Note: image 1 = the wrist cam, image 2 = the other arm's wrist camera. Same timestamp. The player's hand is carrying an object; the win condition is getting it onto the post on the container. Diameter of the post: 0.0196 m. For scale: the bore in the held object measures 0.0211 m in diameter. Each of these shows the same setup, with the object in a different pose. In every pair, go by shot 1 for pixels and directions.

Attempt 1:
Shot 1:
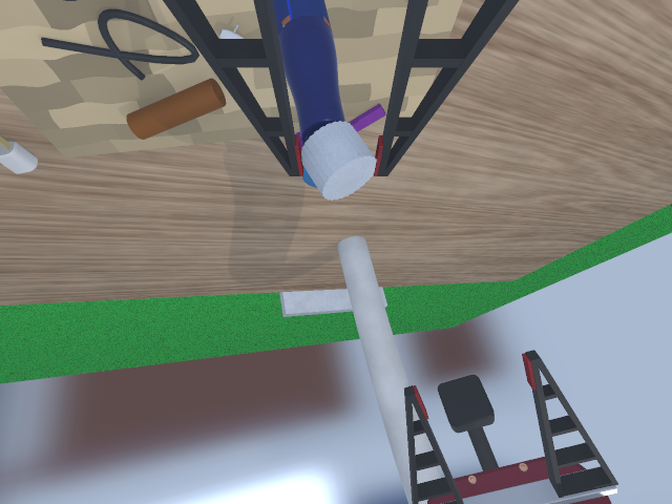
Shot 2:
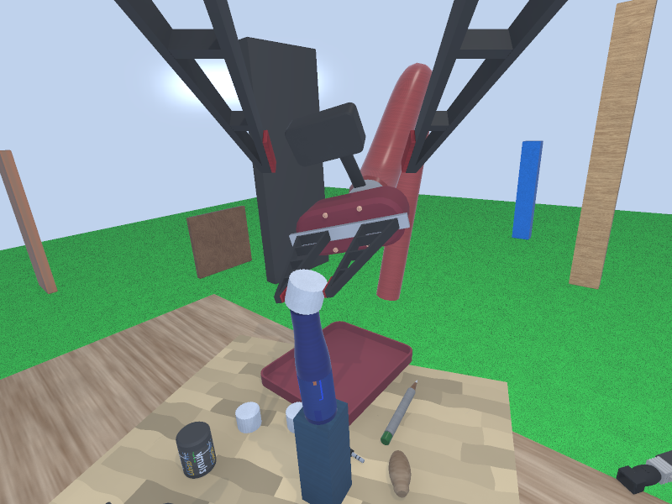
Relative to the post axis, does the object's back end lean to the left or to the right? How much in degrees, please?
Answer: Right, 20°

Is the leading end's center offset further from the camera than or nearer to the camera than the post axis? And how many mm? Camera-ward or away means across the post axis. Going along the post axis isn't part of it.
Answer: Further, 0.3 mm

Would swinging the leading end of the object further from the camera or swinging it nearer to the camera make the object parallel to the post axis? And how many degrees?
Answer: Further, 2°

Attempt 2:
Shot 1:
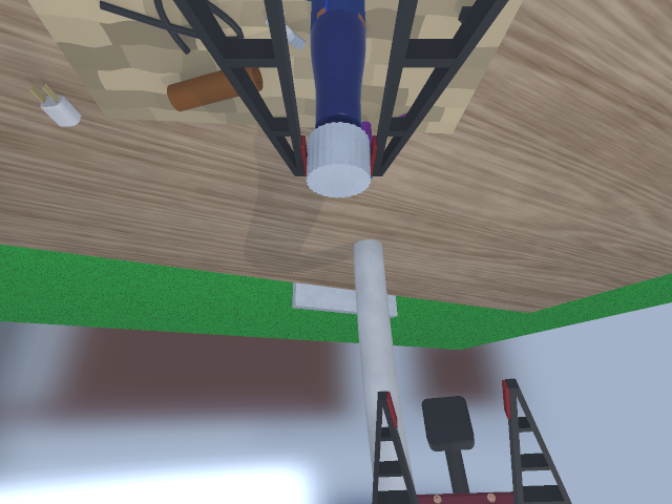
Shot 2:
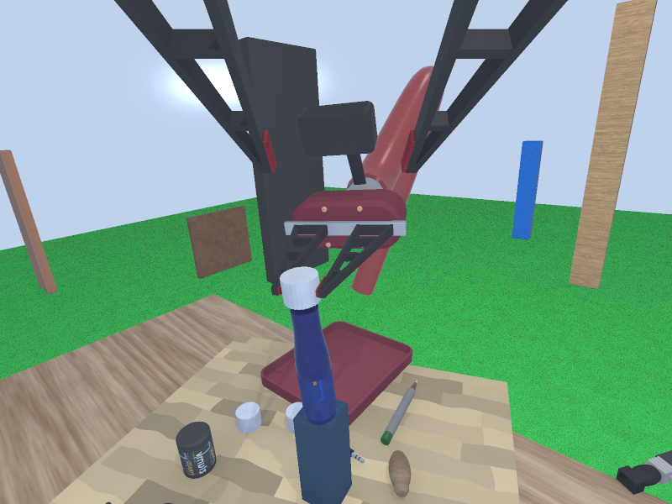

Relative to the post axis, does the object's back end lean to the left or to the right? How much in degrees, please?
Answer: 0°

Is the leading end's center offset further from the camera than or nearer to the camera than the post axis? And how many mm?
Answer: 0.0 mm

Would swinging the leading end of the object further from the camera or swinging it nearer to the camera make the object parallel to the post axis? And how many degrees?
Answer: 0°

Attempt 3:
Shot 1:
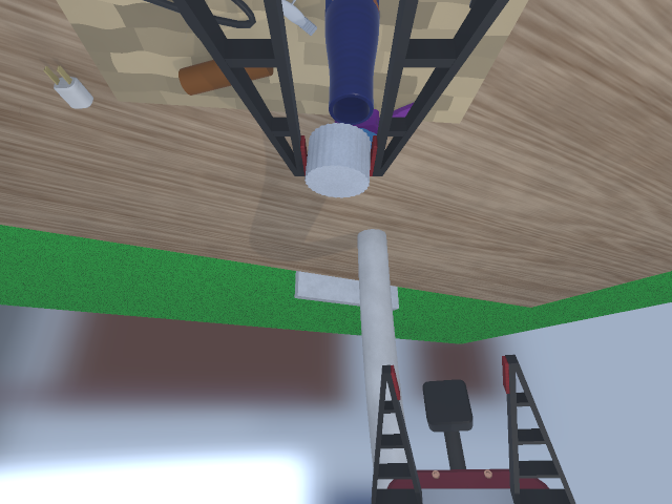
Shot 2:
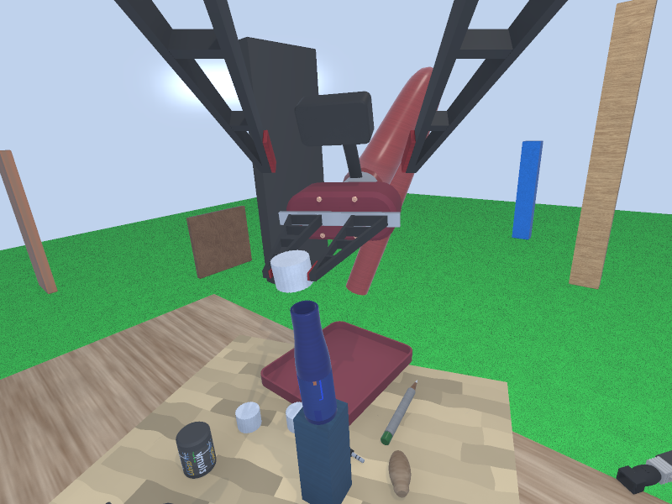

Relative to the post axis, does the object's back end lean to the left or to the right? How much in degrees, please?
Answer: Left, 2°

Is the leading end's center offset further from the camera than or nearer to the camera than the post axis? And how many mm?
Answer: Nearer, 1.8 mm

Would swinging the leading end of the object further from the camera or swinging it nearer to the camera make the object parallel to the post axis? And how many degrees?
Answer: 0°

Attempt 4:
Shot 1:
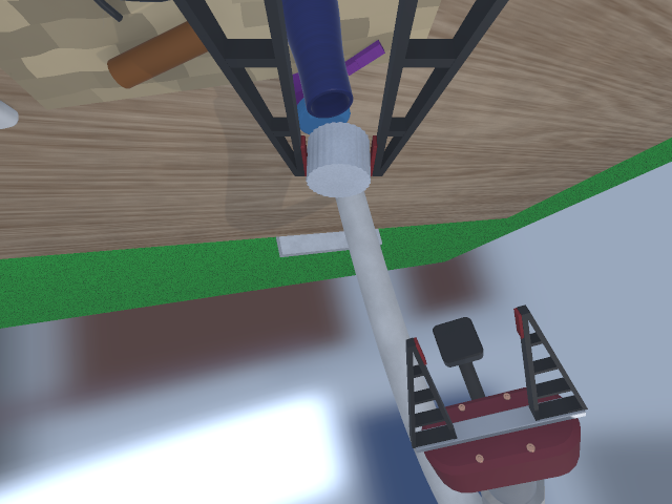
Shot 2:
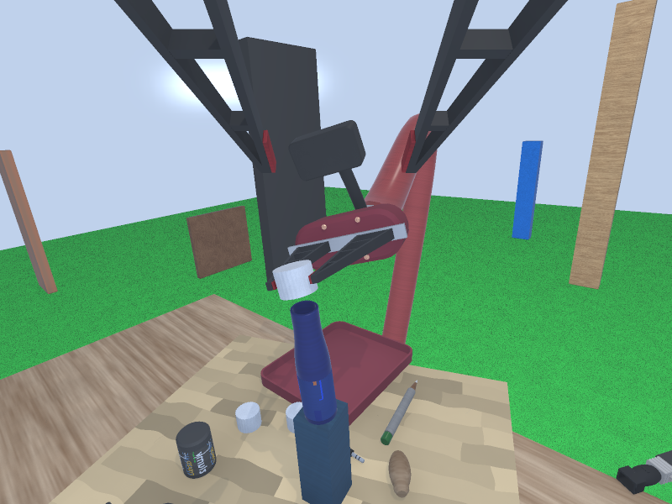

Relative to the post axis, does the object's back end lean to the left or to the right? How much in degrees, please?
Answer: Left, 10°

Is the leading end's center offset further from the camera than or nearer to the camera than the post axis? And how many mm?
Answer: Further, 4.8 mm

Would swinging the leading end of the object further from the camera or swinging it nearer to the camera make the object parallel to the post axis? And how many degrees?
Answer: Nearer, 12°
